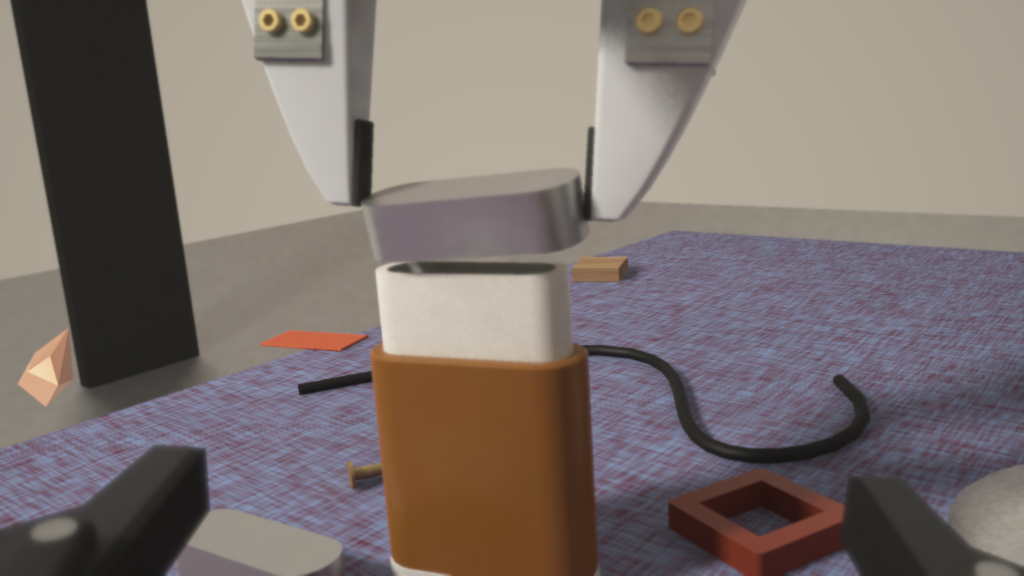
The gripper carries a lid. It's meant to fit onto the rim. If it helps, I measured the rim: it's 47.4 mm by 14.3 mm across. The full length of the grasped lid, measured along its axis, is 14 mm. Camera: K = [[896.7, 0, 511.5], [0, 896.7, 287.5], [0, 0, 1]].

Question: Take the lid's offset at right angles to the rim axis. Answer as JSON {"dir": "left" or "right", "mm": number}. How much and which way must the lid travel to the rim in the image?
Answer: {"dir": "left", "mm": 2.6}

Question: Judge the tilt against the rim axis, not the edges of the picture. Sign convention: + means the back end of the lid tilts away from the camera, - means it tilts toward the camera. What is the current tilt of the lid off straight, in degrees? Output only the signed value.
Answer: -6

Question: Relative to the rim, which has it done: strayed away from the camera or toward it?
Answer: toward

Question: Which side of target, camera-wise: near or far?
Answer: Near.

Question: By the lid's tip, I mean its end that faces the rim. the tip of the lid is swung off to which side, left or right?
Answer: right

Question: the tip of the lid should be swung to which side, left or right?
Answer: left

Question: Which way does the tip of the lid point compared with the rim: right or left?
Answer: Right
